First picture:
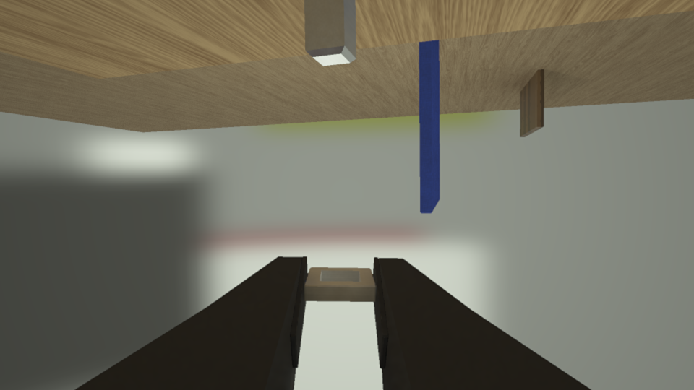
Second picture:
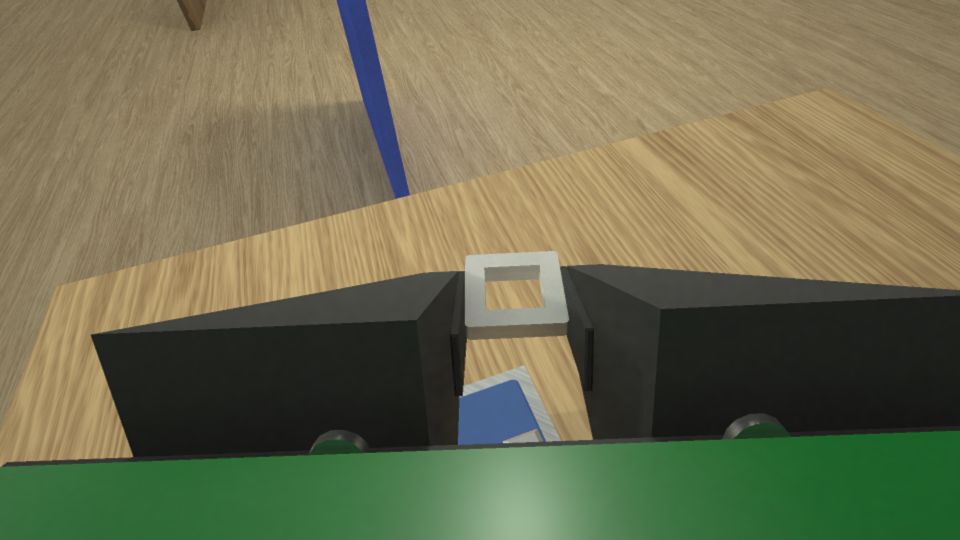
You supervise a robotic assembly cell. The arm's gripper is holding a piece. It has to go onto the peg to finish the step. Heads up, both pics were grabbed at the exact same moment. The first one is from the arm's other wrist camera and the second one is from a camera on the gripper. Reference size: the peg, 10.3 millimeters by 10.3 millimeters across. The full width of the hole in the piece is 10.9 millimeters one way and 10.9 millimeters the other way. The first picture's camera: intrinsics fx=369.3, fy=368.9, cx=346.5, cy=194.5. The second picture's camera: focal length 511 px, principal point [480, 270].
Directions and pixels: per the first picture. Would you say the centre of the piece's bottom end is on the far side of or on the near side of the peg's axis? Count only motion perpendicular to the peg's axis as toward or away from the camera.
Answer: far side
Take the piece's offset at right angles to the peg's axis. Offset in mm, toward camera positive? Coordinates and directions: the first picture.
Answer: -3.4 mm
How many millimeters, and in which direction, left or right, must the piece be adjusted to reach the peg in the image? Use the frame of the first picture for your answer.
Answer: 1.3 mm, left
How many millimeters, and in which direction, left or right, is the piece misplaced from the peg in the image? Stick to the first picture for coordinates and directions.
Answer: 1.3 mm, right
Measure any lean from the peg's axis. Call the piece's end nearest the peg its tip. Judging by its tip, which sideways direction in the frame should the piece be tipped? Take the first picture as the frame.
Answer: Left
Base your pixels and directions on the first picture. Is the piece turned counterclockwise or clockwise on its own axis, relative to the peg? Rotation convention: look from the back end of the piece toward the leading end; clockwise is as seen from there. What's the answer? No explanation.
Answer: clockwise
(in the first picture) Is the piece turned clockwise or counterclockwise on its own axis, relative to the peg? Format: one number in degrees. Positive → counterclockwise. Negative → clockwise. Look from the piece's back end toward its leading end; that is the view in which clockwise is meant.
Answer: -18
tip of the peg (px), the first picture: [331, 60]
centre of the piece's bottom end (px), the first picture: [340, 275]
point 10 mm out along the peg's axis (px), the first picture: [332, 99]
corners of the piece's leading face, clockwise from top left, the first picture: [309, 266], [370, 267], [376, 286], [303, 285]
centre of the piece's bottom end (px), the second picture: [513, 300]
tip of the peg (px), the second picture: [527, 449]
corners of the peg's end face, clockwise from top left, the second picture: [508, 441], [534, 432], [546, 457], [519, 467]
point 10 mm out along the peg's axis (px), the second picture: [526, 431]
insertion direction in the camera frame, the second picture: [0.08, 0.69, 0.71]
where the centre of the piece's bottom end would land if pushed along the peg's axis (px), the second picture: [521, 437]
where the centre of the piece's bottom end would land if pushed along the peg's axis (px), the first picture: [336, 64]
